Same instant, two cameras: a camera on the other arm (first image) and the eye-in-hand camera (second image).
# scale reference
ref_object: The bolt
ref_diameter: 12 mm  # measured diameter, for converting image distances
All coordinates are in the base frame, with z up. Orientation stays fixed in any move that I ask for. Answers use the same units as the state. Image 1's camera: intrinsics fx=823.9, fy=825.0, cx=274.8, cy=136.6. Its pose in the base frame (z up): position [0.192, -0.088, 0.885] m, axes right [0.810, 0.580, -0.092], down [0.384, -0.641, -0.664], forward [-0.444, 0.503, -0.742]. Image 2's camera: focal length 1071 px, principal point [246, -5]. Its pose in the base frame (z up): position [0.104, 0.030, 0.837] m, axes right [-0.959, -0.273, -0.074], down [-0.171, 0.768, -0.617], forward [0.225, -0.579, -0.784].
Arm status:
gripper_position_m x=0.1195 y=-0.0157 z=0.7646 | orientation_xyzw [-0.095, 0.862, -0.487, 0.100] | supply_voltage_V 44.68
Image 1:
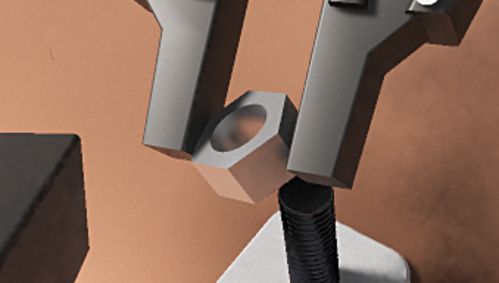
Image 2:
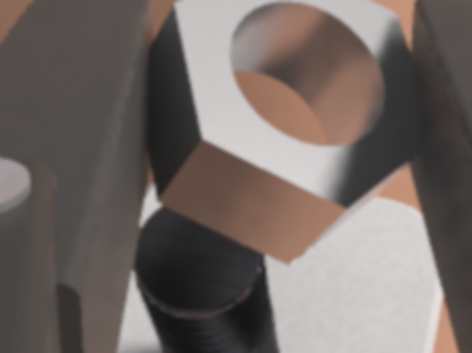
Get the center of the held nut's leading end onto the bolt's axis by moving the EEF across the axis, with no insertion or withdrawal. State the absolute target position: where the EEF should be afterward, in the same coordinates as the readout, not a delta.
x=0.1242 y=-0.0100 z=0.7646
